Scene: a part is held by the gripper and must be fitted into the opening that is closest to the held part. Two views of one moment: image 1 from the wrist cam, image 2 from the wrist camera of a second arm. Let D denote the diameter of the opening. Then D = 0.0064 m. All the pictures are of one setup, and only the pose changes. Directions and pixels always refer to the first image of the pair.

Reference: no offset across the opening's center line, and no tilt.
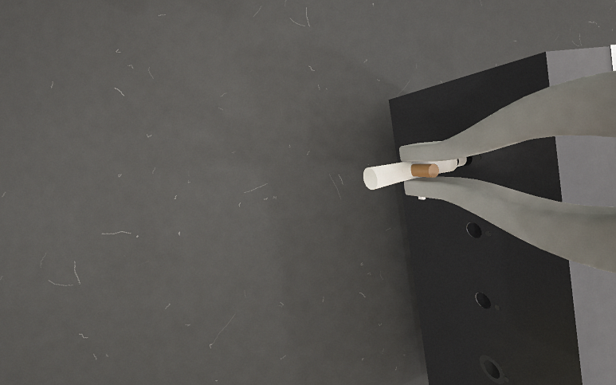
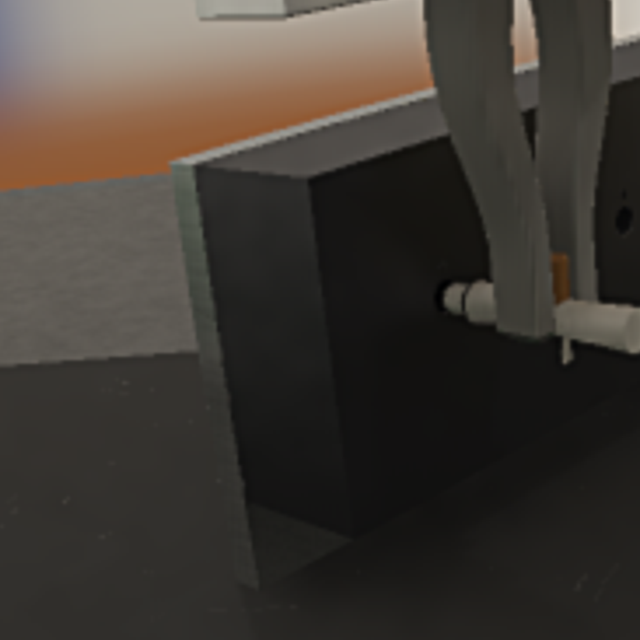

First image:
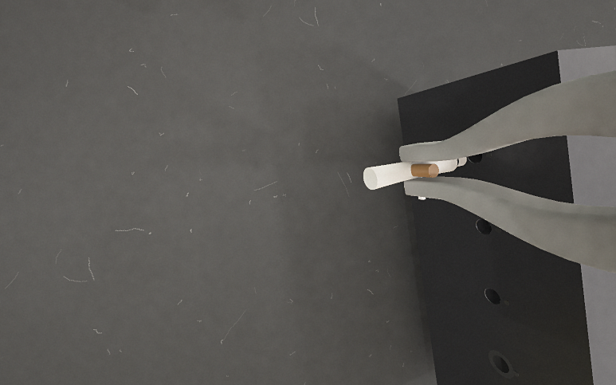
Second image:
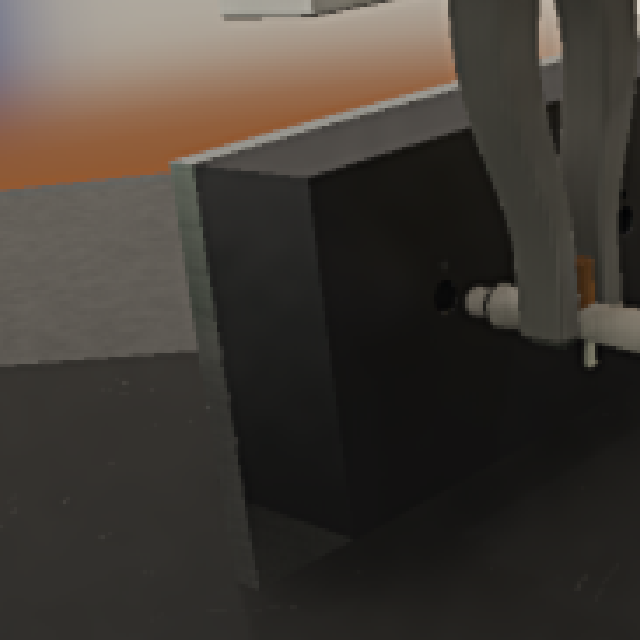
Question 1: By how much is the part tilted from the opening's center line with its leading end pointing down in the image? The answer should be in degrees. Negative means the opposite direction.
0
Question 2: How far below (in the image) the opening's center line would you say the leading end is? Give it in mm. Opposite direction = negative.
0.1
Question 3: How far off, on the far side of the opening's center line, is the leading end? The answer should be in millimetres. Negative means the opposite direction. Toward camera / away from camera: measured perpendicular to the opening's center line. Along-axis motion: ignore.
0.0
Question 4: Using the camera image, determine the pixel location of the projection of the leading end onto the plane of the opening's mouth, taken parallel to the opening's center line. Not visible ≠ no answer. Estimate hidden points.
(474, 155)
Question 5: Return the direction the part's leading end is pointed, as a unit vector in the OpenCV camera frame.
[0.93, -0.17, 0.31]

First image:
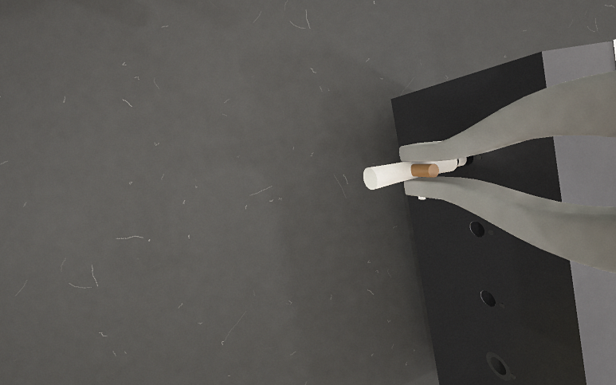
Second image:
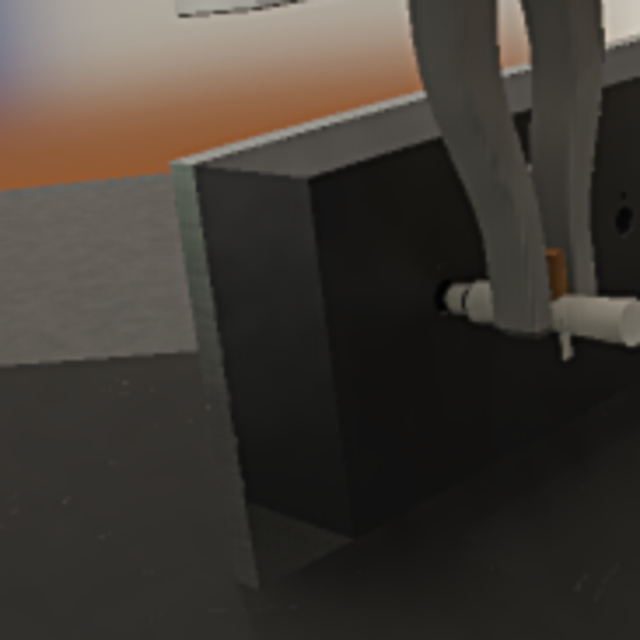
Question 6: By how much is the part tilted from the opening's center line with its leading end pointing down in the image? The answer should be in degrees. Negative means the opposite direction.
1
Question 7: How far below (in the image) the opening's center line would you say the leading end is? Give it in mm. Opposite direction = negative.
0.0
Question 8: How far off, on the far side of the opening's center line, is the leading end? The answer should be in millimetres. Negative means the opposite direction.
0.1
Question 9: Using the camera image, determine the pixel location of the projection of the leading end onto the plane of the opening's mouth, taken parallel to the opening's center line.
(465, 157)
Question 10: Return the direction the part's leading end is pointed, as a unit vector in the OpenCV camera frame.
[0.93, -0.17, 0.31]
